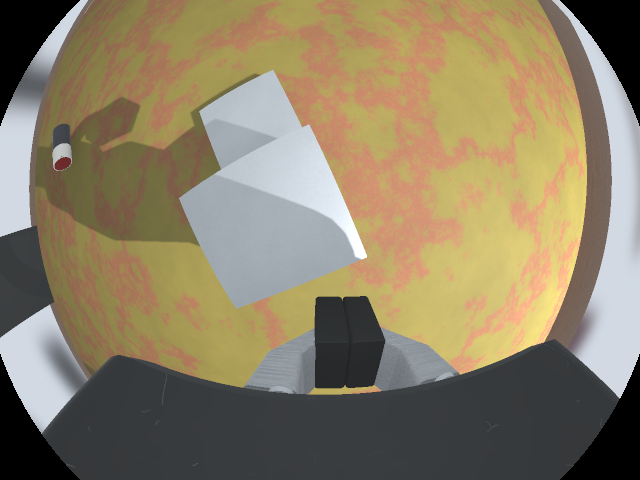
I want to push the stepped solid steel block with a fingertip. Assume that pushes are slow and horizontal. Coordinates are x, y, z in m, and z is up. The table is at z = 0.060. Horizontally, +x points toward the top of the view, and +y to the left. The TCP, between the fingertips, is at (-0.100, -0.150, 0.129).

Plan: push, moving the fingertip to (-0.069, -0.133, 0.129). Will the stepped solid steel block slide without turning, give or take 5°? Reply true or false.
true

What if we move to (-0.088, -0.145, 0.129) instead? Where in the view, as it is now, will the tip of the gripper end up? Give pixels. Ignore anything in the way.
(331, 298)

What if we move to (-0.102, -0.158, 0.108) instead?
(351, 301)
